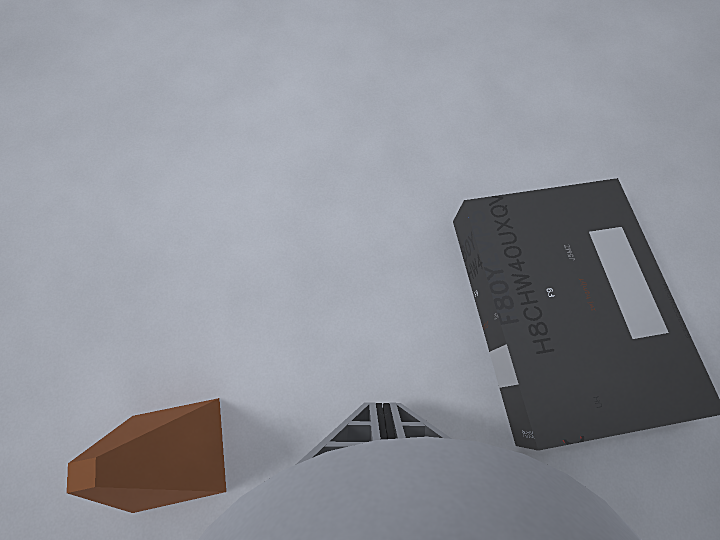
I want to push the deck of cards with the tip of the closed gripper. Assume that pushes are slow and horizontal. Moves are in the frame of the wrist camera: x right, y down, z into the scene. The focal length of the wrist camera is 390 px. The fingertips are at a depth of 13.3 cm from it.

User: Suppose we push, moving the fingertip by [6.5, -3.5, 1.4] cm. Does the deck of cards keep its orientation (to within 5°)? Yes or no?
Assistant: Yes

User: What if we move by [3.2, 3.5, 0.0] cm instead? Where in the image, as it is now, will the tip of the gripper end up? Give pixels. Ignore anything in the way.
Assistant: [477, 521]
